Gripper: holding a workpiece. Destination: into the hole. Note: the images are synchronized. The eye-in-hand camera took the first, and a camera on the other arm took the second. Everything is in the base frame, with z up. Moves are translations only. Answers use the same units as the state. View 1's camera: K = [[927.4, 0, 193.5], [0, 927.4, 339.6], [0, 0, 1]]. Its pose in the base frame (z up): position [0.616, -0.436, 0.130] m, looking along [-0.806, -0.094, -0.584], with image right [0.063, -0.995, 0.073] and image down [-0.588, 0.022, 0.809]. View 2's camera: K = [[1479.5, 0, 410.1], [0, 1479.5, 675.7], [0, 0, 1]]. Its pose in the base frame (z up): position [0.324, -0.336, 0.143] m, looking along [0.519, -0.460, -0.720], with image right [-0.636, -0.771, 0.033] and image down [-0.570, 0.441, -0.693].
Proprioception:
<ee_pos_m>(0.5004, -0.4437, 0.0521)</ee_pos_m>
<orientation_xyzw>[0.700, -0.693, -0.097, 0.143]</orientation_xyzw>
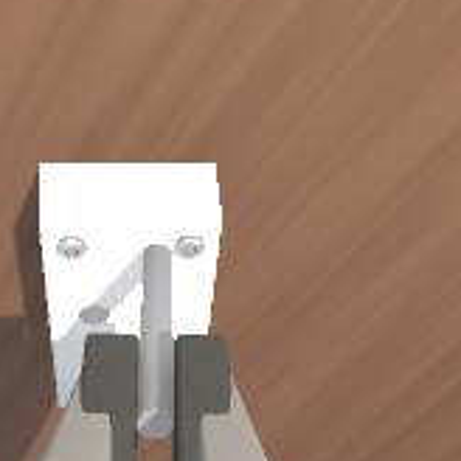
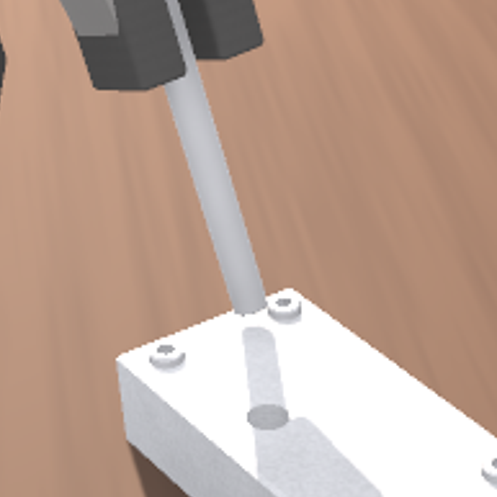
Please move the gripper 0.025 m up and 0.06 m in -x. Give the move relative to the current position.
(-0.0600, 0.0000, 0.0250)

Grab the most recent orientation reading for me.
[0.700, -0.693, -0.097, 0.143]

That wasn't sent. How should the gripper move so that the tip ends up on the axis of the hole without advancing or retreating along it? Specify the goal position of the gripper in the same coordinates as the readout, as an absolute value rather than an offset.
(0.4796, -0.4317, 0.0521)
